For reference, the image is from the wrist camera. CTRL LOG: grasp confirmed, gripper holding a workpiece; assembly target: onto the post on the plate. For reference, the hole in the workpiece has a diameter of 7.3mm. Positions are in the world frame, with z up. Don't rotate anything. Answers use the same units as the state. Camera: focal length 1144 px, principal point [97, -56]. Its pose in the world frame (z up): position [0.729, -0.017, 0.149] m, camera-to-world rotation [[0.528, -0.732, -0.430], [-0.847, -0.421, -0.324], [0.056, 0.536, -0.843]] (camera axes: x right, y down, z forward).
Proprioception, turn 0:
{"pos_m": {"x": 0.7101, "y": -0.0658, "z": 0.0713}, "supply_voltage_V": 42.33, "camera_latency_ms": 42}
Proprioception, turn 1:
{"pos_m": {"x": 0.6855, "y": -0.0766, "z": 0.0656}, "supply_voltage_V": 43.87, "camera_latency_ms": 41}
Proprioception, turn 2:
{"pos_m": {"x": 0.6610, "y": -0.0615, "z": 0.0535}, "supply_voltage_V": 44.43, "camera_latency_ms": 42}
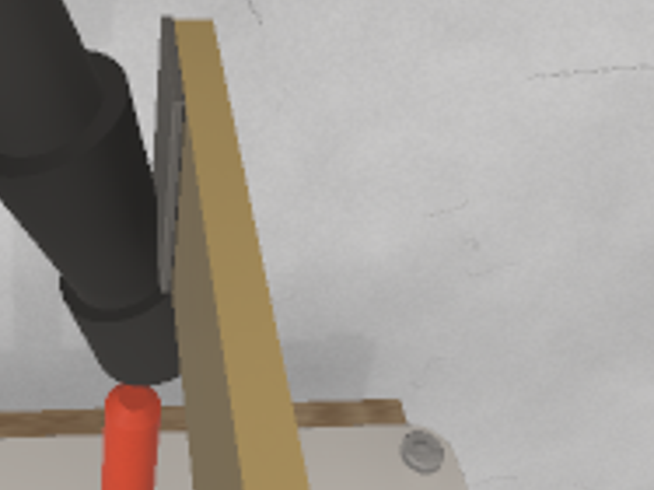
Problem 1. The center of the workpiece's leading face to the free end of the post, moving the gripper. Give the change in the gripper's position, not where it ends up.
{"x": -0.0125, "y": -0.0052, "z": -0.0009}

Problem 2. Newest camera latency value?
42 ms

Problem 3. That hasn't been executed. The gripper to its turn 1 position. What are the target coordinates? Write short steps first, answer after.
Now at {"x": 0.6610, "y": -0.0615, "z": 0.0535}
Move by {"x": 0.0245, "y": -0.0151, "z": 0.0121}
x: 0.6610 + 0.0245 = 0.6855
y: -0.0615 - 0.0151 = -0.0766
z: 0.0535 + 0.0121 = 0.0656
Answer: {"x": 0.6855, "y": -0.0766, "z": 0.0656}
